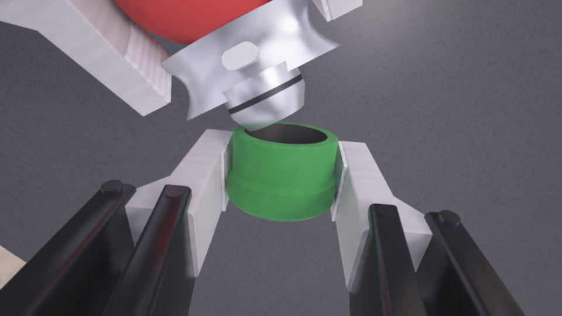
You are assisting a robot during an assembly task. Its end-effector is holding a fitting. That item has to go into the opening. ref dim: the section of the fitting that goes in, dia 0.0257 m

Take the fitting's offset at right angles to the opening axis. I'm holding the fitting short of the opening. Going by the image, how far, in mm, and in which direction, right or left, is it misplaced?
3.6 mm, left

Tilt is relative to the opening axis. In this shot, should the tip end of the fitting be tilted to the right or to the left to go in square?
It should be tilted to the left.

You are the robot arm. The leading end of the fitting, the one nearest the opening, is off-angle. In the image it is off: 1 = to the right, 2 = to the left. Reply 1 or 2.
1

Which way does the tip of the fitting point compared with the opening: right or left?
Right

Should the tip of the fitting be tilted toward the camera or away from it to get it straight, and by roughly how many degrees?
Away from the camera, 2°
